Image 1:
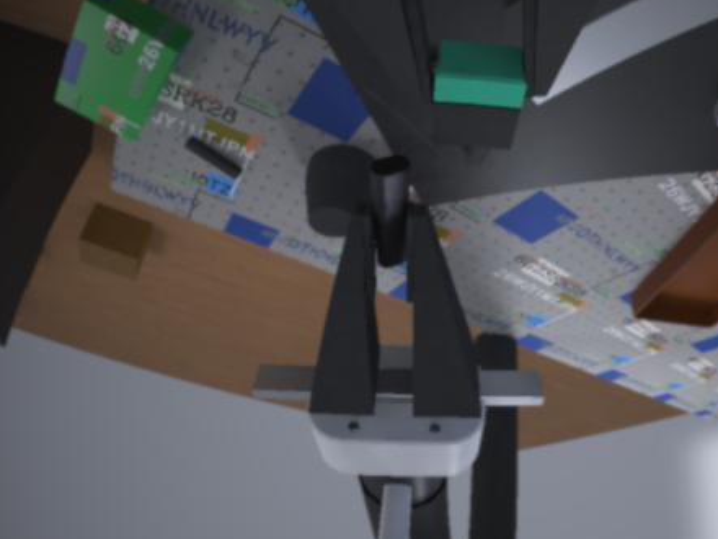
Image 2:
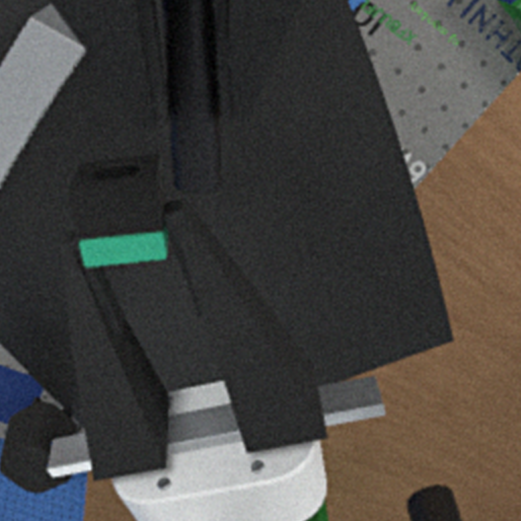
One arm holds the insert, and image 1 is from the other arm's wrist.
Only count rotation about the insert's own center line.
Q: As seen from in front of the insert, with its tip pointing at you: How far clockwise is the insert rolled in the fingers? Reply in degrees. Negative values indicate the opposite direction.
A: -22

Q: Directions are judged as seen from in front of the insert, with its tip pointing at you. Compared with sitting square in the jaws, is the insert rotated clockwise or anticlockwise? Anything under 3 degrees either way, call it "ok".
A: Anticlockwise

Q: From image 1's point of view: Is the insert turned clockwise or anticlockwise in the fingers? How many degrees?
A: Anticlockwise, 22 degrees
